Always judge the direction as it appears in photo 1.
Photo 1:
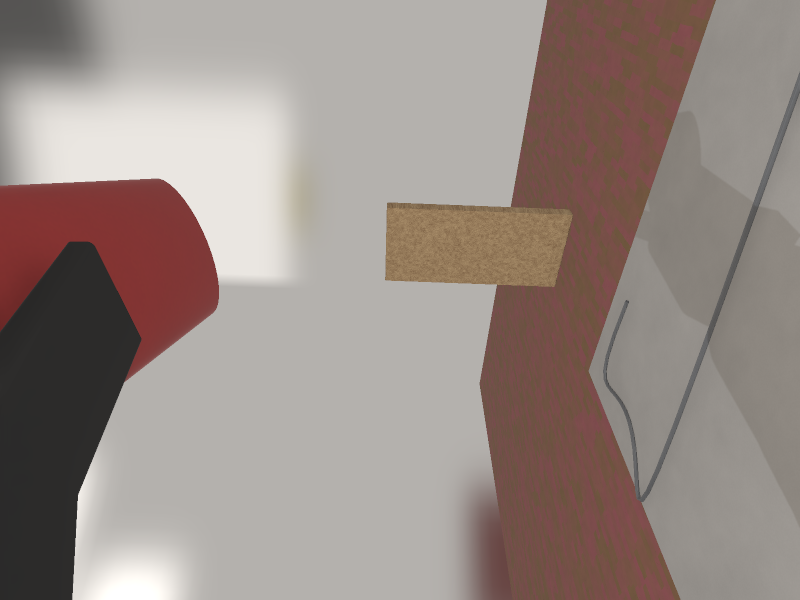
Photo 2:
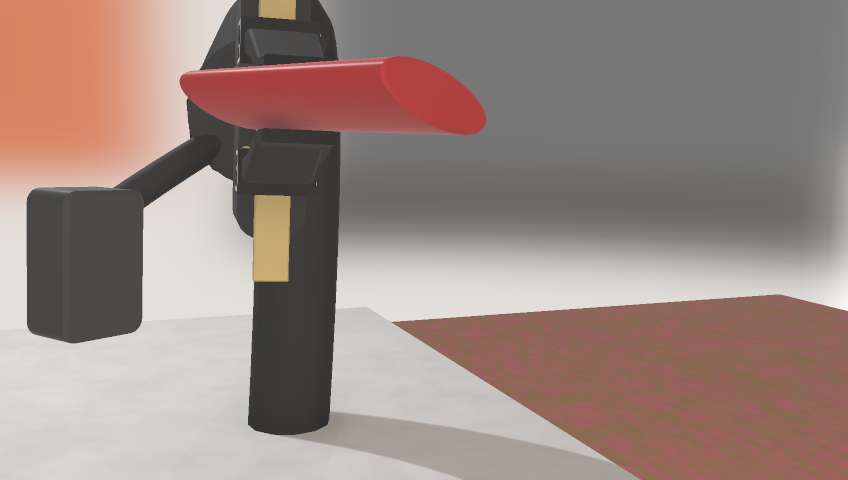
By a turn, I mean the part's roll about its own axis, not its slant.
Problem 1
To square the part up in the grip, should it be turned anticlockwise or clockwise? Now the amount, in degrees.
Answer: 17° clockwise
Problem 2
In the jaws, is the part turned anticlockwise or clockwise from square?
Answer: anticlockwise
